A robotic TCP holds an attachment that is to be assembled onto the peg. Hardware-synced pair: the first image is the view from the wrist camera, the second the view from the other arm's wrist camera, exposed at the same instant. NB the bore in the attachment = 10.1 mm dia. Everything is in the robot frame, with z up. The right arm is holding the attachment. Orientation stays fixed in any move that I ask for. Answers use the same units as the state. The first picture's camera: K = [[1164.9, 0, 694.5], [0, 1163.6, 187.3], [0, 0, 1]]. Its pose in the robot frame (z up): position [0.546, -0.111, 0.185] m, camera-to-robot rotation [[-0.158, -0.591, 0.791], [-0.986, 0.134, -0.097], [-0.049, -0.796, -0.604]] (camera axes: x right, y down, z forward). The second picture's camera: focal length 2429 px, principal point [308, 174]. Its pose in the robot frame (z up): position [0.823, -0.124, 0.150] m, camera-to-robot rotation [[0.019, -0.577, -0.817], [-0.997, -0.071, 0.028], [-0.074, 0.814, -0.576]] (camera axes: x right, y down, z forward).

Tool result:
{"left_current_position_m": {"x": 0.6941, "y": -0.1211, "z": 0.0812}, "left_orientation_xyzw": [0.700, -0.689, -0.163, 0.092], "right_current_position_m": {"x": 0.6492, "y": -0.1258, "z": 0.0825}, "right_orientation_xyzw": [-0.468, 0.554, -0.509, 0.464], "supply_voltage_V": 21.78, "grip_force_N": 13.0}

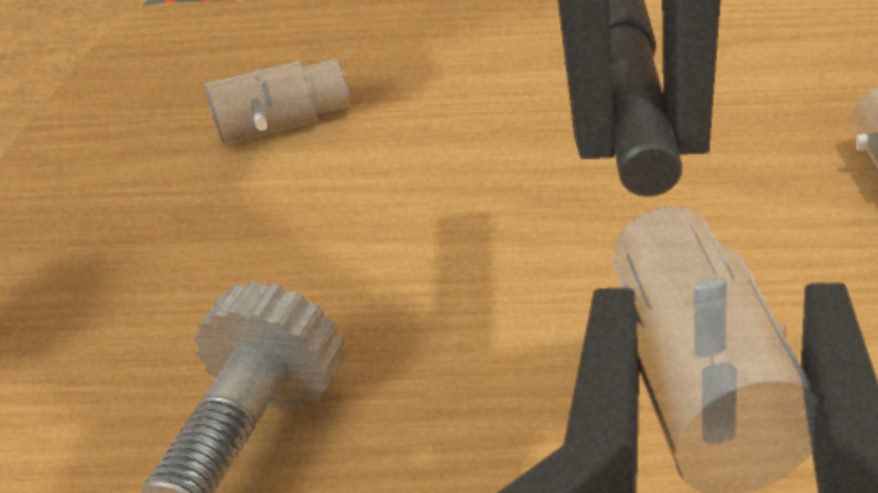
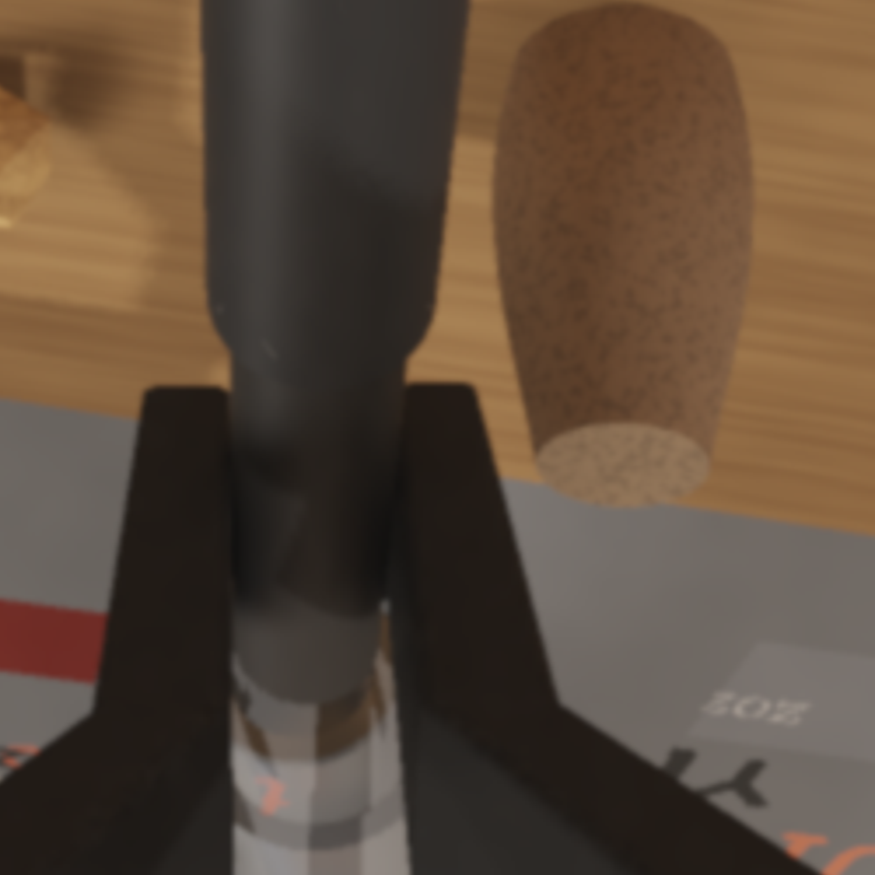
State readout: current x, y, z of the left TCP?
{"x": 0.6941, "y": -0.1211, "z": 0.0812}
